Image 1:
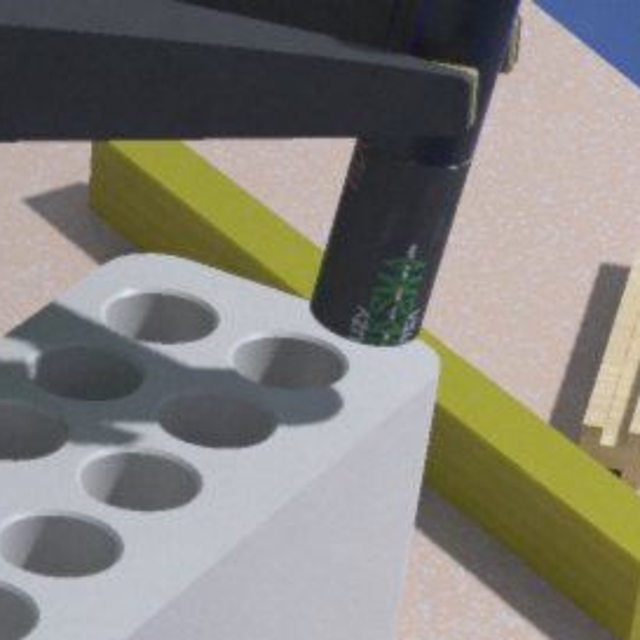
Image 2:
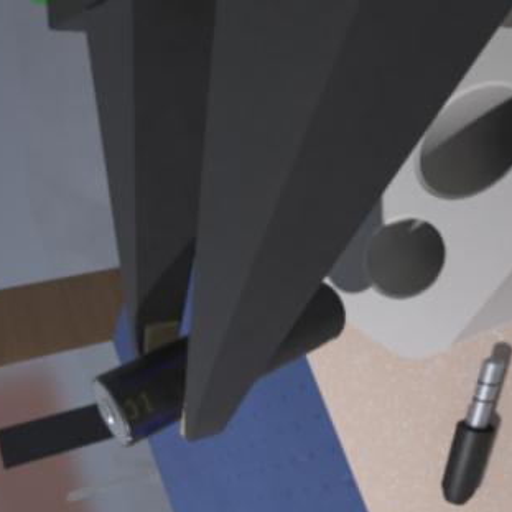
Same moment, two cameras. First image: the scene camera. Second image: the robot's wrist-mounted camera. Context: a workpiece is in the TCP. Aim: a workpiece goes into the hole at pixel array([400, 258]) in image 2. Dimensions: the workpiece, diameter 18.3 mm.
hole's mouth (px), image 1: (288, 360)
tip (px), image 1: (363, 320)
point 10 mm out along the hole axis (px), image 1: (295, 306)
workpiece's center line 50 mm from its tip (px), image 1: (448, 34)
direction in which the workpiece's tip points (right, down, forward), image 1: [-0.17, 0.78, 0.60]
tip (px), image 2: (316, 311)
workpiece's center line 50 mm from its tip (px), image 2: (163, 386)
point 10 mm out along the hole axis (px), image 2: (371, 267)
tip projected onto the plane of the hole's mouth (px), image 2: (355, 298)
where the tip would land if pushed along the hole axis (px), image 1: (351, 400)

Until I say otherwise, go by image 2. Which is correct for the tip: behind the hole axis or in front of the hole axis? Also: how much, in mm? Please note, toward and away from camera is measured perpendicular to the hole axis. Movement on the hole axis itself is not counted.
behind, 14.2 mm

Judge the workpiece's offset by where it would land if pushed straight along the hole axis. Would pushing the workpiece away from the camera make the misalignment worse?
Yes

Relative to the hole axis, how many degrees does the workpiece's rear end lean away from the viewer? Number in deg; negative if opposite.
2

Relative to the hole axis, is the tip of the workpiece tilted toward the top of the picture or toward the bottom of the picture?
up

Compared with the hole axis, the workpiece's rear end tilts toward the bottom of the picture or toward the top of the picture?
down

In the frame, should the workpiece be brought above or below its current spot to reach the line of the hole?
Above

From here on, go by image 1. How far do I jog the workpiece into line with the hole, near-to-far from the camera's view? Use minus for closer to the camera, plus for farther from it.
+10.9 mm

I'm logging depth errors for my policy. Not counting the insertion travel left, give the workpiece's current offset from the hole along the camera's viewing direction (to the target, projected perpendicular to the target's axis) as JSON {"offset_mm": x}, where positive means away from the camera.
{"offset_mm": -10.9}
